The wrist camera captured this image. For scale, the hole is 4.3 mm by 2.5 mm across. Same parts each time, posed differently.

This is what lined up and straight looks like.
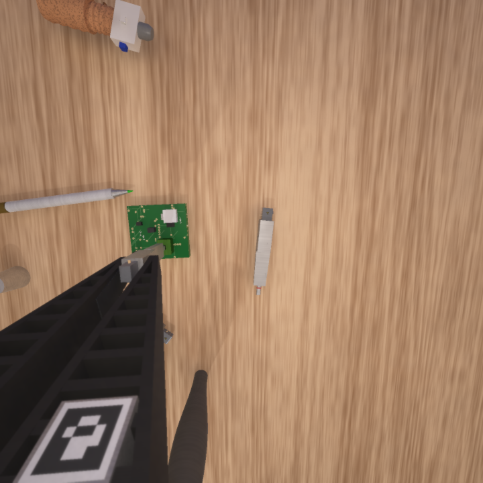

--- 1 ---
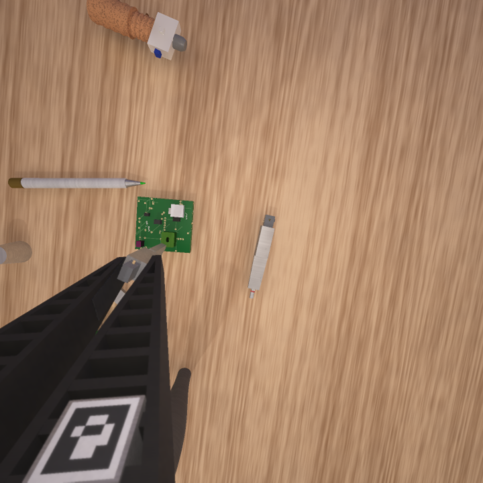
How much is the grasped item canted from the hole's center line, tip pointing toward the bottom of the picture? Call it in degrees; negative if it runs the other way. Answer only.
-3
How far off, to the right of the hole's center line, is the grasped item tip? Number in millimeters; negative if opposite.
-0.5
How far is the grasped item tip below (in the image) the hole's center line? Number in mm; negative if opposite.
6.1
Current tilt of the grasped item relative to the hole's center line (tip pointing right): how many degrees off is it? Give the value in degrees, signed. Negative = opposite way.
1
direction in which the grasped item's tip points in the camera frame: [-0.04, -0.14, 0.99]

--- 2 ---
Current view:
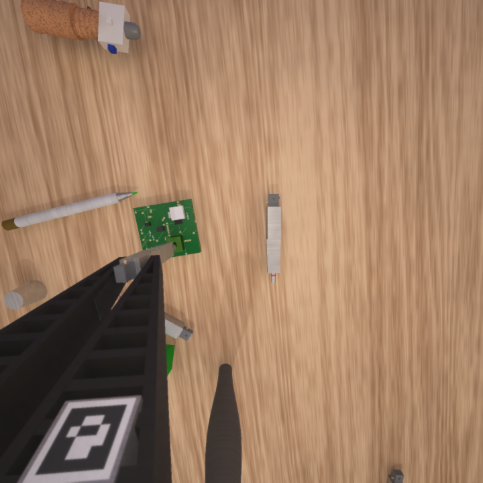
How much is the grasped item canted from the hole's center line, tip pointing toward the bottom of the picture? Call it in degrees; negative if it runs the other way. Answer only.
-1
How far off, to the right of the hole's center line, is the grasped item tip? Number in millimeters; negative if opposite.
0.2
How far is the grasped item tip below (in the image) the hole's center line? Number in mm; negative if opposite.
1.2
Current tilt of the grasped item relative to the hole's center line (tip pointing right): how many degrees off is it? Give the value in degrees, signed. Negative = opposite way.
9
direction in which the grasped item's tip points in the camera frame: [0.10, -0.16, 0.98]
